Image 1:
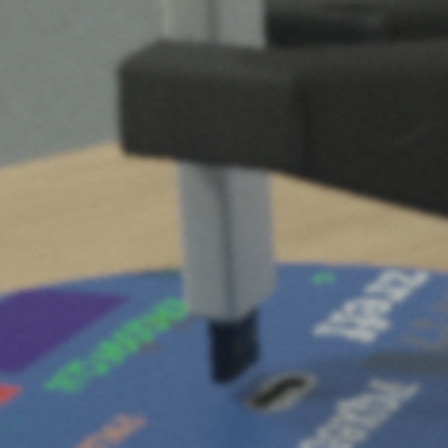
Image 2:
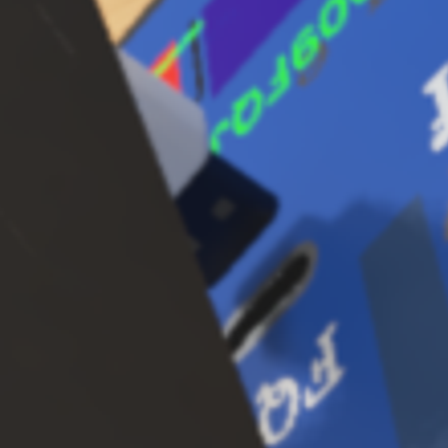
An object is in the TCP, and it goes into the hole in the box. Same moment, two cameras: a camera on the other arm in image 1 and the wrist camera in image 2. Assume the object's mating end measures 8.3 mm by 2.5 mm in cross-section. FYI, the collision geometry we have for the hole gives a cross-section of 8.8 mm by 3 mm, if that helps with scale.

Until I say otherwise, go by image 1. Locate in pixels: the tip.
(235,371)
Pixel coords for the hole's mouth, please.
(280,392)
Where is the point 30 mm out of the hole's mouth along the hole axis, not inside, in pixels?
(263,84)
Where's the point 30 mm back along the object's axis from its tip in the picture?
(217,64)
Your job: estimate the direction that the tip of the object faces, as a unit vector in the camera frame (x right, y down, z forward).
[0.05, 0.91, 0.42]
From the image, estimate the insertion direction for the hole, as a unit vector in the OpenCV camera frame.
[0.05, 0.91, 0.42]
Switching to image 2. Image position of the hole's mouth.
(266,305)
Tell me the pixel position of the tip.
(243,244)
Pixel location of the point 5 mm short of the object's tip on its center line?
(184,203)
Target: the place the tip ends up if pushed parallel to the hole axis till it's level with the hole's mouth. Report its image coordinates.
(262,258)
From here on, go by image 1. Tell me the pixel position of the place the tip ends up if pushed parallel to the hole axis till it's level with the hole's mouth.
(236,387)
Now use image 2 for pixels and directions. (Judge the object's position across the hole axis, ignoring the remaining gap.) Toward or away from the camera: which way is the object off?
Away from the camera
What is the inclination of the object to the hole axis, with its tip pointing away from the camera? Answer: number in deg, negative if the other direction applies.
0
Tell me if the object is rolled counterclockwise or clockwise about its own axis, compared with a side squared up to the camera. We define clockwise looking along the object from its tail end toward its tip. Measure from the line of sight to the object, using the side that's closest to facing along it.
Clockwise
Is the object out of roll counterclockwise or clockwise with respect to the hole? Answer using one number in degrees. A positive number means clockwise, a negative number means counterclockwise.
-2
